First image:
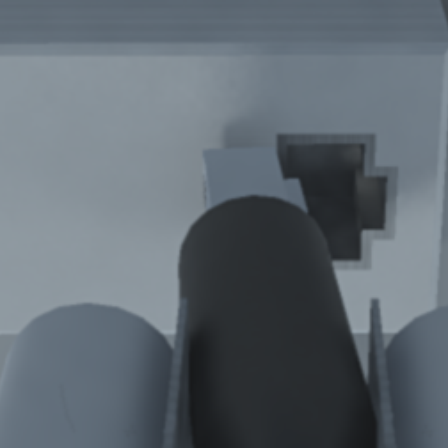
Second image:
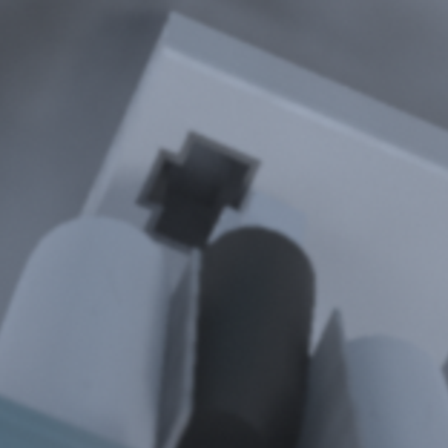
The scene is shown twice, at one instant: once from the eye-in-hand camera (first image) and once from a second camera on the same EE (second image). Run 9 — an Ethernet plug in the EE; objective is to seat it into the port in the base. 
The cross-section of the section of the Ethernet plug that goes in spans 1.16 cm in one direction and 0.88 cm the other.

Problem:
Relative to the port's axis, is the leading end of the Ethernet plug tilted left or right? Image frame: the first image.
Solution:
Left

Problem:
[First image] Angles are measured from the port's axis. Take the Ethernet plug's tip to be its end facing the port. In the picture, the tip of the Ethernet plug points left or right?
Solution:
left

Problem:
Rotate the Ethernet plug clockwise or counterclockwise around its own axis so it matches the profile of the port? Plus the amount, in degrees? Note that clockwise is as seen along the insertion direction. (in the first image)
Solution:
0°

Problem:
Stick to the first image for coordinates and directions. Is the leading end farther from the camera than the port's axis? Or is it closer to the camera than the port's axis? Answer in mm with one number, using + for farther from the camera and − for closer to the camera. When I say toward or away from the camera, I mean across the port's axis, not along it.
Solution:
-1.4

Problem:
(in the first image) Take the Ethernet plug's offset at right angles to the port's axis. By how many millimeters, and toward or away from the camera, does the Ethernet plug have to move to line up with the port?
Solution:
1.4 mm away from the camera.

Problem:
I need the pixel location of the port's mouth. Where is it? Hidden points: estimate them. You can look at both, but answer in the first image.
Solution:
[325, 203]

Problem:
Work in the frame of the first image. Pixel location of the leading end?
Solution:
[239, 204]

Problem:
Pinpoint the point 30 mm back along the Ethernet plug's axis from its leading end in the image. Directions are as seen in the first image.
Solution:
[269, 368]

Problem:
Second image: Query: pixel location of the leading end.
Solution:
[260, 244]

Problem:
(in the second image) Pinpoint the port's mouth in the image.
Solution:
[201, 198]

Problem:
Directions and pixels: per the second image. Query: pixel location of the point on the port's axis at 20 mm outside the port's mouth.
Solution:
[193, 268]

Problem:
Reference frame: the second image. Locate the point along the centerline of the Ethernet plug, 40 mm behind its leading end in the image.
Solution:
[223, 410]

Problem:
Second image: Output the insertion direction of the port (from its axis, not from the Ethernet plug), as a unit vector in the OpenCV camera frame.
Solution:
[0.02, -0.21, 0.98]

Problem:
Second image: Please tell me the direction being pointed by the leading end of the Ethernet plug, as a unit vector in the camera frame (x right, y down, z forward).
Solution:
[0.10, -0.17, 0.98]

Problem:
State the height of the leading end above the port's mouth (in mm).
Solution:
2.9 mm

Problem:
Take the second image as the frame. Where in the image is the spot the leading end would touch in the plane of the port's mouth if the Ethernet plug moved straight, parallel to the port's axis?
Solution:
[260, 234]

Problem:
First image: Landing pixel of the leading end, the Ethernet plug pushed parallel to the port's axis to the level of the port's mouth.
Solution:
[240, 191]

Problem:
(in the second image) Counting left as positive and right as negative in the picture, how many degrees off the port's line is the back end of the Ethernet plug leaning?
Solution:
5°

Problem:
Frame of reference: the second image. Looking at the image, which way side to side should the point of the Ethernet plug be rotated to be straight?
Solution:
Left

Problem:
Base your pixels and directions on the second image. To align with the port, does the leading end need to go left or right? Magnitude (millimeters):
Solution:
Left, 7.1 mm

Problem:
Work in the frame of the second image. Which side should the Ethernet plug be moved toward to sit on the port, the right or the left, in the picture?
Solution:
left
